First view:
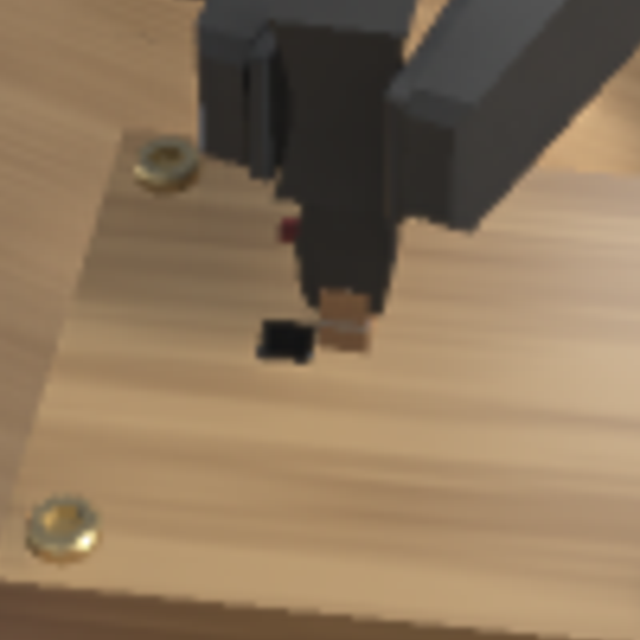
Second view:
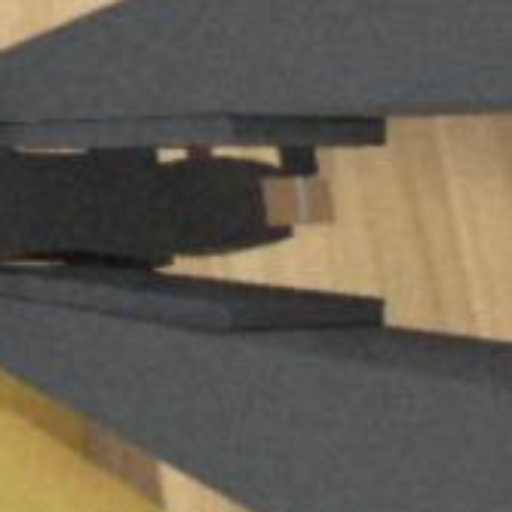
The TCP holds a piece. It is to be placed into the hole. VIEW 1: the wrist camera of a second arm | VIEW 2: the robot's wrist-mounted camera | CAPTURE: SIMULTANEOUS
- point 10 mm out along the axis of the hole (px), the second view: (210, 154)
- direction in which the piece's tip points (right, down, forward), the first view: [-0.03, 0.79, 0.61]
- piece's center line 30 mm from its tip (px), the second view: (42, 208)
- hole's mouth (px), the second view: (296, 155)
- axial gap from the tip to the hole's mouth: 0.2 mm
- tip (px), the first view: (348, 334)
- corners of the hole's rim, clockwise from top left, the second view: (275, 138), (308, 123), (318, 172), (284, 185)
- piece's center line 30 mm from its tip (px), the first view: (346, 92)
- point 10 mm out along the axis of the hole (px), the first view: (285, 264)
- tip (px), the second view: (316, 206)
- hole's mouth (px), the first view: (287, 341)
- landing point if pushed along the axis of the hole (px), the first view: (348, 335)
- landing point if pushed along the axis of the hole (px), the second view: (317, 206)
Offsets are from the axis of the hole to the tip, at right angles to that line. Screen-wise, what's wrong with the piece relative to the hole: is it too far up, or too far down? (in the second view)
It's too far down on the screen.
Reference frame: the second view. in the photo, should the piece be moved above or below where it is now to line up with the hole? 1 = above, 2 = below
1
